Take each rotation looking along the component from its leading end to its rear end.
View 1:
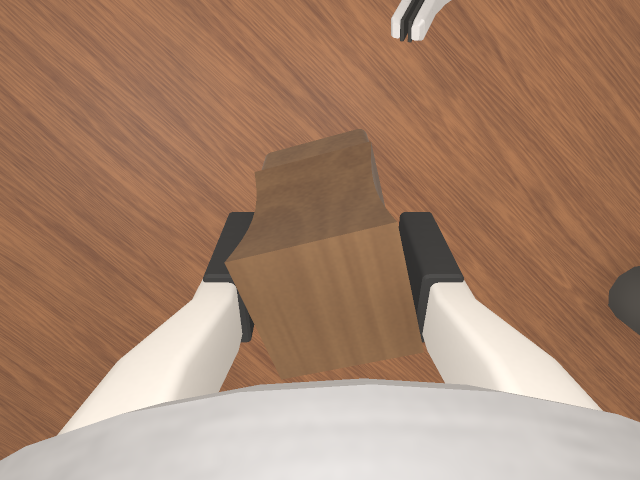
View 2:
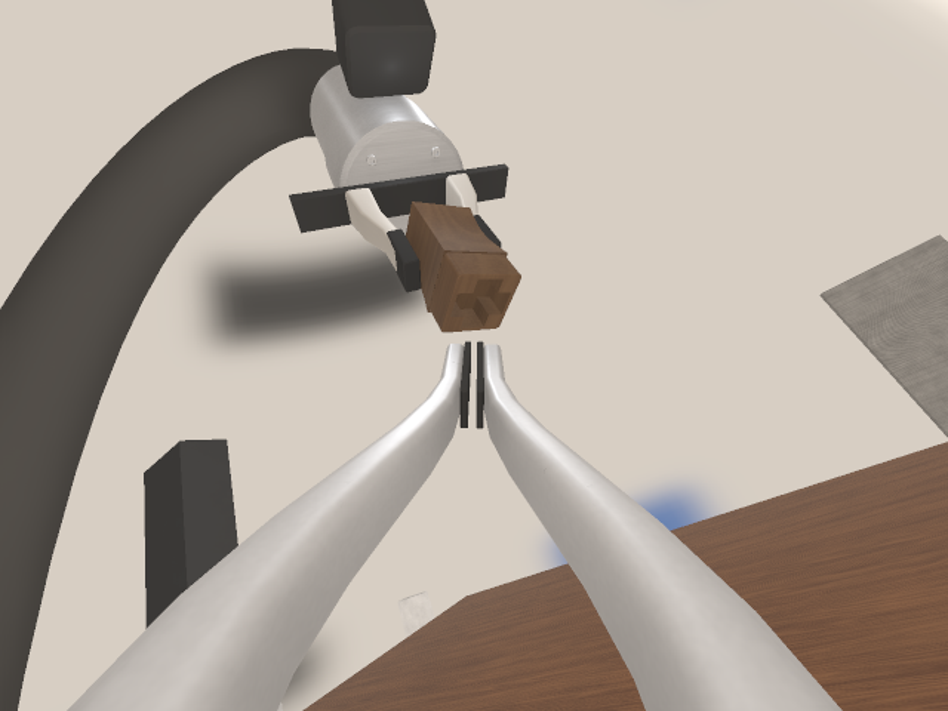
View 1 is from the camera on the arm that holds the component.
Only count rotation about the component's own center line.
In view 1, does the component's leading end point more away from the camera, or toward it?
Away
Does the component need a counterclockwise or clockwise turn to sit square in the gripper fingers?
Counterclockwise
